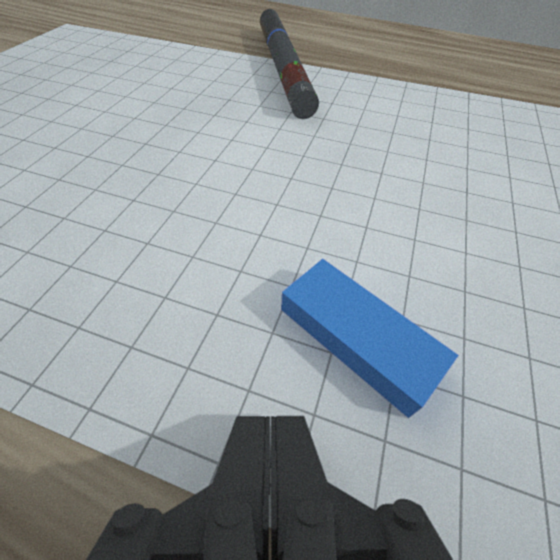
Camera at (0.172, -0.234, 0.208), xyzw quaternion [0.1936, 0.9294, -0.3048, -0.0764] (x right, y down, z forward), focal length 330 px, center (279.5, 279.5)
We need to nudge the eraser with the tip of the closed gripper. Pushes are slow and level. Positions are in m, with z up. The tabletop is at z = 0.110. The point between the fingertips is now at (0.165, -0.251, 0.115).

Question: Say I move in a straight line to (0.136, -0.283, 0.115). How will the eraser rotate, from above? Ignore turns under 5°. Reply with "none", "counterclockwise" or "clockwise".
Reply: clockwise

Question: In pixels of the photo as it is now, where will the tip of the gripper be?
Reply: (314, 303)

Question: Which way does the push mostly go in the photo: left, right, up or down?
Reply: up
